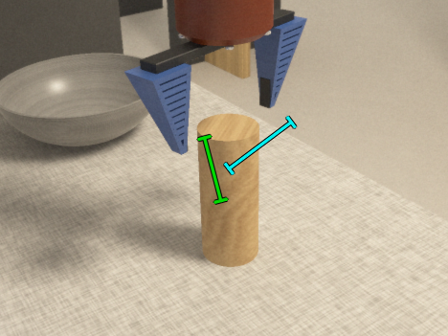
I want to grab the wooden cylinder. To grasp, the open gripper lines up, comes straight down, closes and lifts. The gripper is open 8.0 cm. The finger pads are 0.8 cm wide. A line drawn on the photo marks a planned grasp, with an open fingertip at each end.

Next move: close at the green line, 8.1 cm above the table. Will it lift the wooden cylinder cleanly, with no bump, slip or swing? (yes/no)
no
